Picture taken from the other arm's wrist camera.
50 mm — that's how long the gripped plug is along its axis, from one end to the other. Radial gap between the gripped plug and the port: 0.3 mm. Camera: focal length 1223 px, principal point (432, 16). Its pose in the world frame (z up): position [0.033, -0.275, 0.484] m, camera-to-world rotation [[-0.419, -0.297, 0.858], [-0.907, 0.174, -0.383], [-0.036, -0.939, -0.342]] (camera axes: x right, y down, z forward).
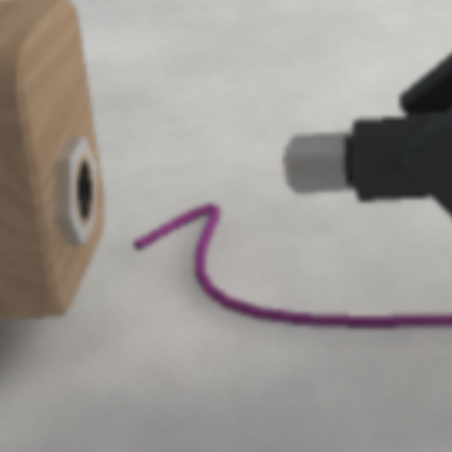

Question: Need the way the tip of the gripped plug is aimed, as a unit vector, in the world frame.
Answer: [0.48, 0.88, -0.07]
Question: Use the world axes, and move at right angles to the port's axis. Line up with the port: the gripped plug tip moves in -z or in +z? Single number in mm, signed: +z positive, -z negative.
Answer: -7.6
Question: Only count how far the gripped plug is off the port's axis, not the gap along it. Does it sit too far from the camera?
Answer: No.
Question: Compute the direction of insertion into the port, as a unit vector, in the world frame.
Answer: [0.39, 0.92, 0.00]
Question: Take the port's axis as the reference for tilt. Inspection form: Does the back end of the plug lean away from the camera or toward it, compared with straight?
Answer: The back end leans 7° toward the camera.
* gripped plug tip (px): (288, 165)
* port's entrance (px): (84, 190)
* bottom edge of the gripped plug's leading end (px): (289, 186)
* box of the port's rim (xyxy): [76, 160, 92, 220]
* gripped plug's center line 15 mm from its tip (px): (362, 160)
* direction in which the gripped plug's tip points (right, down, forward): [-0.99, 0.08, 0.10]
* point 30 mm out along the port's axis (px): (230, 183)
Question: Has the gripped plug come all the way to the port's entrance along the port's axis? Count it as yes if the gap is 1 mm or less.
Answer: no
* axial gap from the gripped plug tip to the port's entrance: 43.1 mm
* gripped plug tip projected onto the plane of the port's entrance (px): (69, 175)
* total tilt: 7 degrees
